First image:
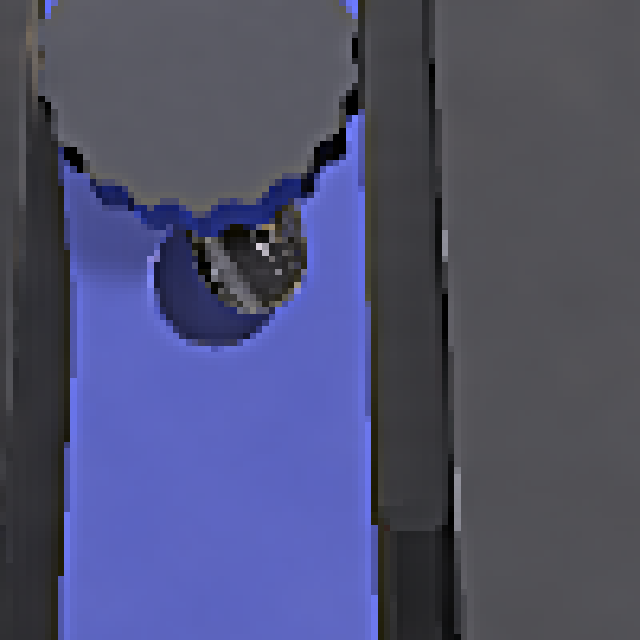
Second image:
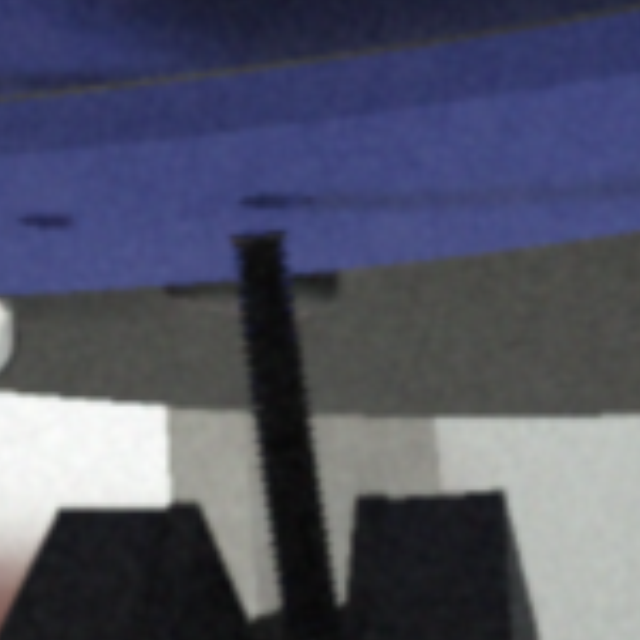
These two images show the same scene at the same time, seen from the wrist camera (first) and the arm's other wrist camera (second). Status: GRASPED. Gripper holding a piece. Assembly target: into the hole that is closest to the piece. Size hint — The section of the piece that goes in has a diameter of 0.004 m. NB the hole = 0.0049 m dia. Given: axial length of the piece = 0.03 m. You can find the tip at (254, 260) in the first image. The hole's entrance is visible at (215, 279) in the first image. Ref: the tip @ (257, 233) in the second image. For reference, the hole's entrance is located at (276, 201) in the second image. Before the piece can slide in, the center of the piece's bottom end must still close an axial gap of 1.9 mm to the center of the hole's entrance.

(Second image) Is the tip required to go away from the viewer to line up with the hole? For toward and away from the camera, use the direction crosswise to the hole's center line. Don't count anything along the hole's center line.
No

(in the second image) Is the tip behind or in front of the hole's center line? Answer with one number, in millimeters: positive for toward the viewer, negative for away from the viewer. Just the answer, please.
-1.0

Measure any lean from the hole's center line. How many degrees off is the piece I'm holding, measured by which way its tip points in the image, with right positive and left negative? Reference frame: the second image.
-4°

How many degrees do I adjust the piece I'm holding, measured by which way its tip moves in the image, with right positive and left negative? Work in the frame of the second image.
4°

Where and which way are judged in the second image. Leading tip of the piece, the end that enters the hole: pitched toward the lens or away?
Toward the lens

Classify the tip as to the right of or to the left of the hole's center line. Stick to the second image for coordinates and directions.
Left

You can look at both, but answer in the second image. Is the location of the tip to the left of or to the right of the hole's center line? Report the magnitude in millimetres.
1.3 mm left
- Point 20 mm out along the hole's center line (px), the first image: (187, 301)
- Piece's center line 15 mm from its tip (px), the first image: (227, 165)
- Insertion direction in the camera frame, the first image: [-0.02, 0.03, 1.00]
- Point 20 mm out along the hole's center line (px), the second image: (296, 514)
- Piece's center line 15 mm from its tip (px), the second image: (288, 460)
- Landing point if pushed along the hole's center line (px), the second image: (256, 204)
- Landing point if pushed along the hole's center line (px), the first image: (255, 258)
